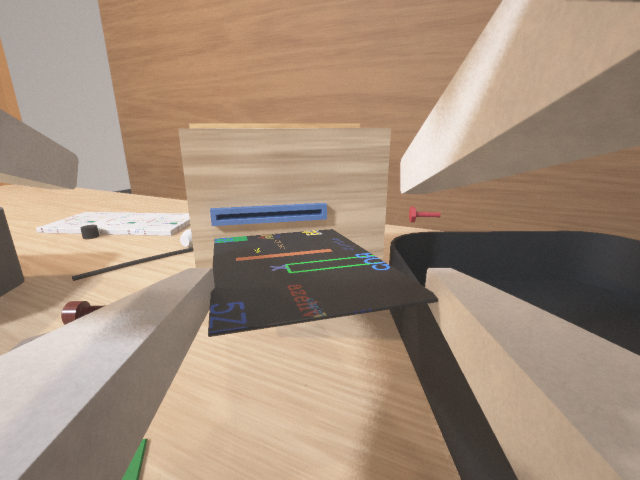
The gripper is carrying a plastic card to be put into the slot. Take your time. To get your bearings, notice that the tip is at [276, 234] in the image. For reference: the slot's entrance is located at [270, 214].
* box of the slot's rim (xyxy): [216, 209, 321, 220]
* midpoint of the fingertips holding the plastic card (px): [320, 282]
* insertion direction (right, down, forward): [-0.22, -0.31, 0.93]
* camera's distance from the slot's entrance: 18.5 cm
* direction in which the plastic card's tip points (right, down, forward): [-0.27, -0.22, 0.93]
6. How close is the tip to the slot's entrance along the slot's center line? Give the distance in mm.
Unclear from nearly end-on: probably 13 to 33 mm. A look from the side would settle it.
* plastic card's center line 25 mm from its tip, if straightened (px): [282, 253]
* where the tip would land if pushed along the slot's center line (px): [270, 218]
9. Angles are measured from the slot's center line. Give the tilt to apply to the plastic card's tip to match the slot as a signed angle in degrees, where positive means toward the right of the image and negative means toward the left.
+3.5°
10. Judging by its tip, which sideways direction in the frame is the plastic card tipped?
Left
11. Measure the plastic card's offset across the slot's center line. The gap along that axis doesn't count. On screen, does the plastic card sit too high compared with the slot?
No
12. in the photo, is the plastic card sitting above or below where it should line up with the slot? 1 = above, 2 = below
2
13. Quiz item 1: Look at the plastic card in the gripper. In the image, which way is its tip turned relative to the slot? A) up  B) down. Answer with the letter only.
B
